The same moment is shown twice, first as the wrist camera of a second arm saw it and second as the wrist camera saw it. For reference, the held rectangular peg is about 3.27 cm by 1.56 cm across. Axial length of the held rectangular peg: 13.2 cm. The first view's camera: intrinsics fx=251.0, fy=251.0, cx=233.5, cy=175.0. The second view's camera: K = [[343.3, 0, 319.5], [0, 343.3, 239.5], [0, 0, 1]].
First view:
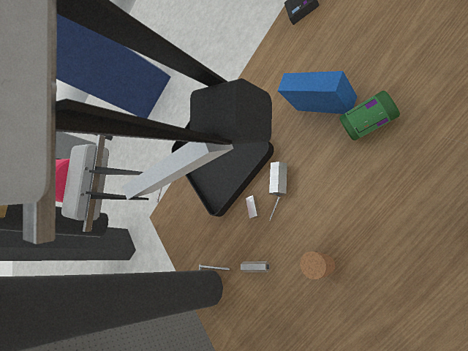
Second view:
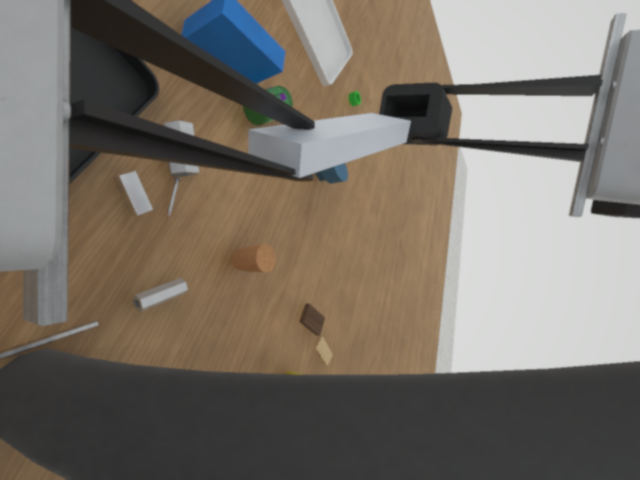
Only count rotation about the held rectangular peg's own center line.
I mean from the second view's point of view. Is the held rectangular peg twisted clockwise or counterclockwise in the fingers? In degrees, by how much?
clockwise, 19.3°
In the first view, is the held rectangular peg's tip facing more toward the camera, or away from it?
toward
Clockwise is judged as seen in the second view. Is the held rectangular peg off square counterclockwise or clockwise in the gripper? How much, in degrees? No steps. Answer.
clockwise, 19.3°
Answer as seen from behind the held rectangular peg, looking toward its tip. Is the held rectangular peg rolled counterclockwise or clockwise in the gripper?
clockwise
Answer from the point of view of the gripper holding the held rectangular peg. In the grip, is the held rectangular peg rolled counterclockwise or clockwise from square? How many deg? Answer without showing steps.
clockwise, 19.3°
